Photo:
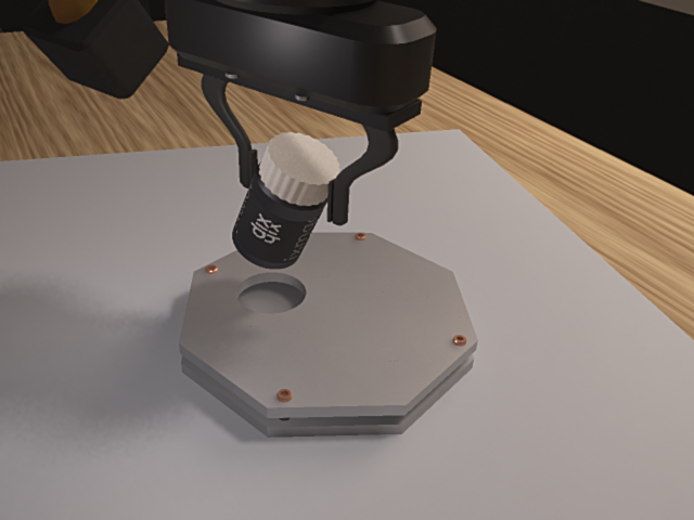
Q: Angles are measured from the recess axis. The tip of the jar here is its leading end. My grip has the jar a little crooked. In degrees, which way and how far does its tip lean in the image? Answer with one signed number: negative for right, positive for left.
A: 17.5°

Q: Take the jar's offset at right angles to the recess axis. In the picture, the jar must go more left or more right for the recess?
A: More right

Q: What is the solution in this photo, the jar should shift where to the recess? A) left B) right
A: B

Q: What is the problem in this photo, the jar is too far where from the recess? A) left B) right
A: A

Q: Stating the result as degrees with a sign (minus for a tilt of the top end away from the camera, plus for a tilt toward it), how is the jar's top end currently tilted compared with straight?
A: +15.2°

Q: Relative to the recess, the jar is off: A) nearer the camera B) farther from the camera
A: A

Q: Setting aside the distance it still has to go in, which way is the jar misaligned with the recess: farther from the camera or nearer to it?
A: Nearer

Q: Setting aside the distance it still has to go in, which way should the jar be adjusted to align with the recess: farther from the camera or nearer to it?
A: Farther
